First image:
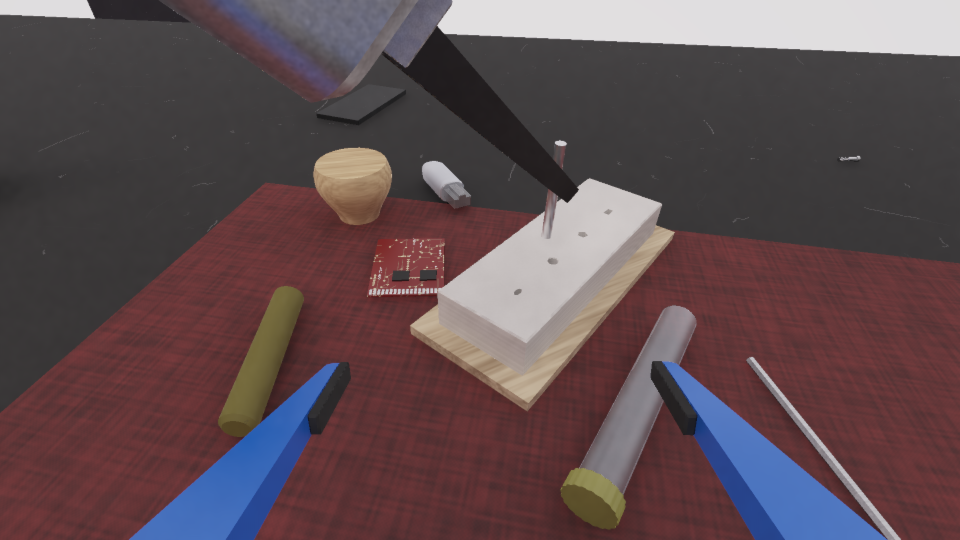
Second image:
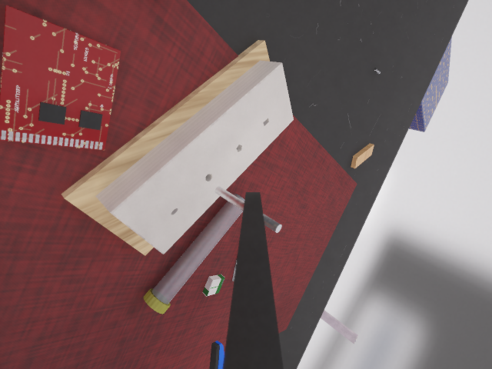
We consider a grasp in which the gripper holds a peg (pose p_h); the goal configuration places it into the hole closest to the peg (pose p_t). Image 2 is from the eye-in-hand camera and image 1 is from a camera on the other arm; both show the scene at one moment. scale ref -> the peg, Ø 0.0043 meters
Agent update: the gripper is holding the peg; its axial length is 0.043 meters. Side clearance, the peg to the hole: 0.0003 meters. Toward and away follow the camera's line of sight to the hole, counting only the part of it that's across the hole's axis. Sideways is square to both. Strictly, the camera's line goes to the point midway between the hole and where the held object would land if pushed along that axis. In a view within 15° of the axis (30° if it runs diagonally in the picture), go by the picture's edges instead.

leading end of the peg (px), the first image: x=546, y=236
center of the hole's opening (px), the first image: x=552, y=260
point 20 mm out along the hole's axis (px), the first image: x=558, y=224
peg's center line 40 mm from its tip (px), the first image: x=559, y=151
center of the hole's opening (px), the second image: x=209, y=177
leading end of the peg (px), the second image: x=218, y=189
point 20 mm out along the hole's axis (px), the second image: x=231, y=190
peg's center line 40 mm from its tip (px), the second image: x=273, y=225
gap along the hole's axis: 15 mm
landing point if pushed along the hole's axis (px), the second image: x=201, y=180
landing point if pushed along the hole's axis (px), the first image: x=542, y=263
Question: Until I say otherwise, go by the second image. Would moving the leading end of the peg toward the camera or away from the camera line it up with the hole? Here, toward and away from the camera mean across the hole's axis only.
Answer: away
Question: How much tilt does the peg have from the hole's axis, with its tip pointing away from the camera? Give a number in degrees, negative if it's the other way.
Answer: -1
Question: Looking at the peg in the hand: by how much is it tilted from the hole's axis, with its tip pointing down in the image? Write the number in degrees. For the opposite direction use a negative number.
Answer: -1
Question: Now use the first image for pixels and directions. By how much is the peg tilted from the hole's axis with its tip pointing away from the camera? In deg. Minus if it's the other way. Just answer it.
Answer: 2
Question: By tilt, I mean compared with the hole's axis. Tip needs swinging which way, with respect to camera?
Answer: Toward the camera.
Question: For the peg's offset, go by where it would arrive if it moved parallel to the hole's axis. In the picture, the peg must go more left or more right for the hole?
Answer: More right
